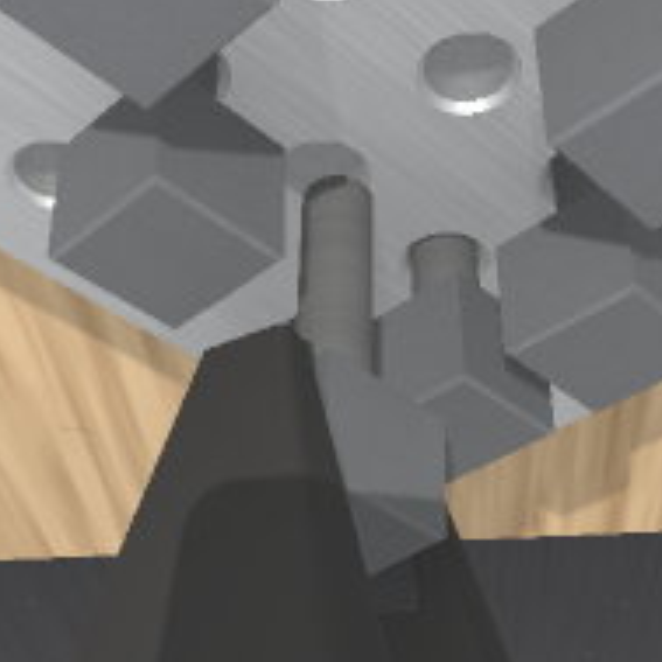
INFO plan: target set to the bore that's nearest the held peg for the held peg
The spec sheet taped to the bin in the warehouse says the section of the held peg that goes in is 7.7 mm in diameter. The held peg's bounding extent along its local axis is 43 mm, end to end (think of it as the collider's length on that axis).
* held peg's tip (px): [337, 201]
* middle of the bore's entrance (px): [321, 176]
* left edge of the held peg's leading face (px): [302, 201]
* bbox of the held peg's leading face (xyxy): [302, 175, 373, 226]
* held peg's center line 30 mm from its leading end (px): [331, 423]
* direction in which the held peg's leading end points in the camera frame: [0.04, -0.82, 0.57]
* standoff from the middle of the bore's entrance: 0.0014 m
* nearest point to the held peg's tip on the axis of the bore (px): [321, 186]

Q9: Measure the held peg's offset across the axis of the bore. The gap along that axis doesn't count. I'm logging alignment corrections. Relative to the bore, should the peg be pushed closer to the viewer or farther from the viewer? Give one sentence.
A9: It should be pushed closer to the viewer.

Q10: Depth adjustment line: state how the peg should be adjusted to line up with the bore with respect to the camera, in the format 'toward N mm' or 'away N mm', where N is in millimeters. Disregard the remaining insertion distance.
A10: toward 2.4 mm

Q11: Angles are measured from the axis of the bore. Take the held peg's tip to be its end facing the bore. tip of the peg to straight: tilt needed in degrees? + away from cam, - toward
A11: -3°

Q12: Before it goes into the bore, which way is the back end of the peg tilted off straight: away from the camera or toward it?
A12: The back end is tilted 3° toward the camera.
